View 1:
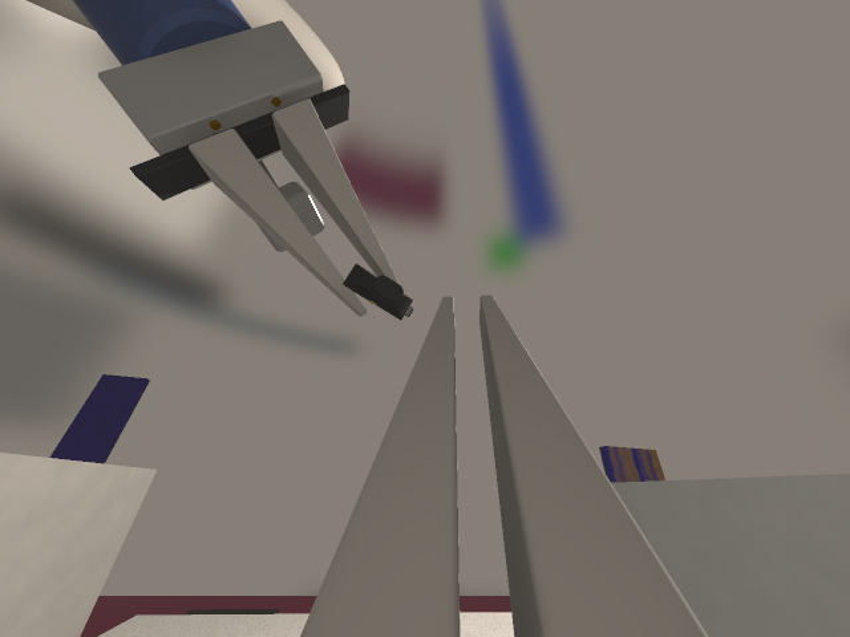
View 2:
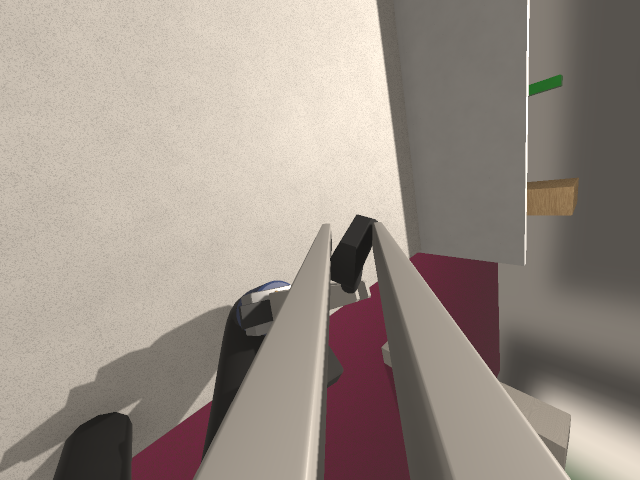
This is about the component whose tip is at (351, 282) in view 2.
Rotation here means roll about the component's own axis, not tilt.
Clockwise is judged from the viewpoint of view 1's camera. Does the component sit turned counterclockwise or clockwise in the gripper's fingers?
Counterclockwise

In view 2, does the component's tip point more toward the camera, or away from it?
Away
